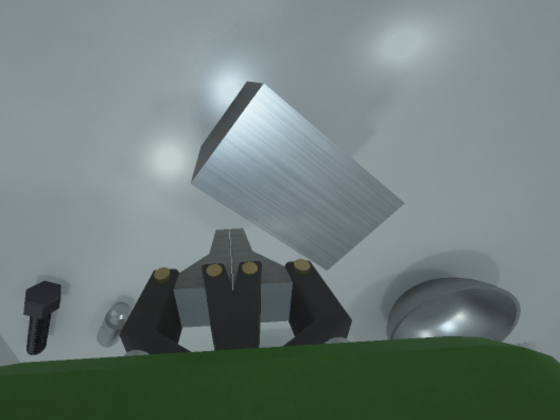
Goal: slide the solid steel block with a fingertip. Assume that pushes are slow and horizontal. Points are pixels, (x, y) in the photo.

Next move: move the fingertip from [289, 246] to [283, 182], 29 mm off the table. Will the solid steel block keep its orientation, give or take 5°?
No.
